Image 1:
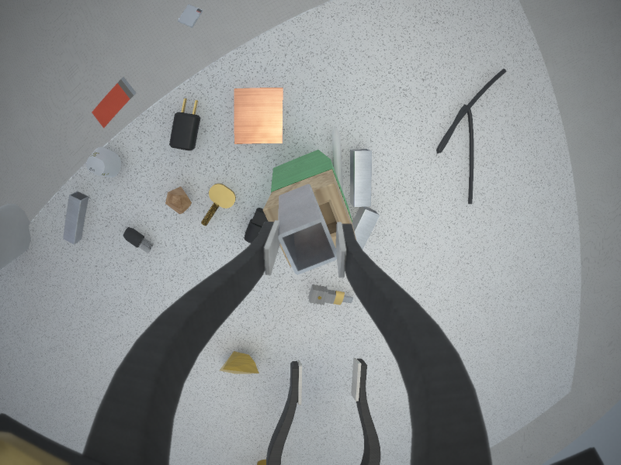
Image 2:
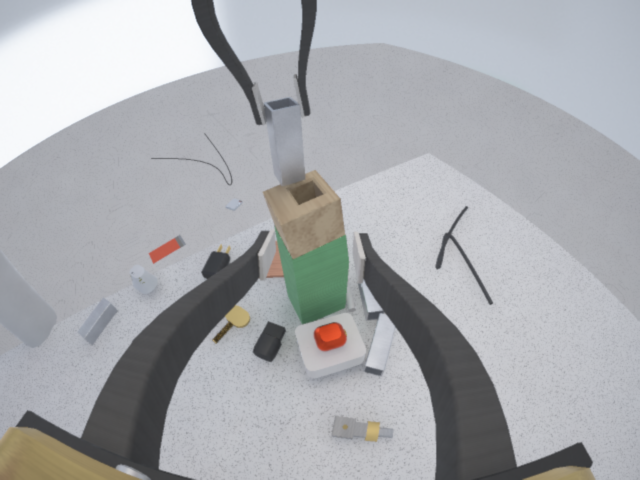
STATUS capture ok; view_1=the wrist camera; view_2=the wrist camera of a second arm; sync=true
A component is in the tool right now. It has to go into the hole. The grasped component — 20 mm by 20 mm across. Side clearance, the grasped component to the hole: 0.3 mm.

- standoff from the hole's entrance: 5.7 mm
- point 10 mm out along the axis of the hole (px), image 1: (319, 229)
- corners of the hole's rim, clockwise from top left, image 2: (288, 188), (312, 178), (323, 192), (298, 203)
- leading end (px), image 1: (300, 204)
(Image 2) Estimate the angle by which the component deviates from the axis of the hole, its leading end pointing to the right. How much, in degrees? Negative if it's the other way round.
-7
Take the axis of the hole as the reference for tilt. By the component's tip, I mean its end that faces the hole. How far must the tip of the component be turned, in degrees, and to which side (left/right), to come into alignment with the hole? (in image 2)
7 degrees, right
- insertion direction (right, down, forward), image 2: [0.14, 0.64, 0.75]
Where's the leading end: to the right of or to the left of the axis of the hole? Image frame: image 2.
left
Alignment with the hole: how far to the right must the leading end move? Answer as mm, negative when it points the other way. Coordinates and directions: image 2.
9.3
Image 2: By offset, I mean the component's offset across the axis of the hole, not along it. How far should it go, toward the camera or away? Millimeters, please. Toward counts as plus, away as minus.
+15.3 mm
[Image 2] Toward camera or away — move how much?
15.3 mm toward the camera.
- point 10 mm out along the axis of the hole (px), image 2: (303, 180)
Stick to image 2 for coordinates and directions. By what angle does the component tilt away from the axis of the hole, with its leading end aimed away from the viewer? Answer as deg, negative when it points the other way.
-1
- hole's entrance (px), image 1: (319, 223)
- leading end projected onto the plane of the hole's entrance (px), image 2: (291, 181)
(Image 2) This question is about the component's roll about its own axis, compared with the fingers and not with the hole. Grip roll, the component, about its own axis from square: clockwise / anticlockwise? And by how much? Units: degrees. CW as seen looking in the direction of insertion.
anticlockwise, 22°
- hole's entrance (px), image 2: (305, 190)
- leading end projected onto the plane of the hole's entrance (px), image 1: (300, 201)
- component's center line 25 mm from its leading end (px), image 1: (303, 218)
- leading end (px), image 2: (289, 176)
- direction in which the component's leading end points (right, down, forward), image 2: [0.03, 0.67, 0.74]
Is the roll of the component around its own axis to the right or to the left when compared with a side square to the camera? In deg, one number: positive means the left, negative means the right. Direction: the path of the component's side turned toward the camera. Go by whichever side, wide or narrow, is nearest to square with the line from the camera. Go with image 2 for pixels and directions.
-17
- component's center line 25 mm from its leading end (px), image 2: (286, 148)
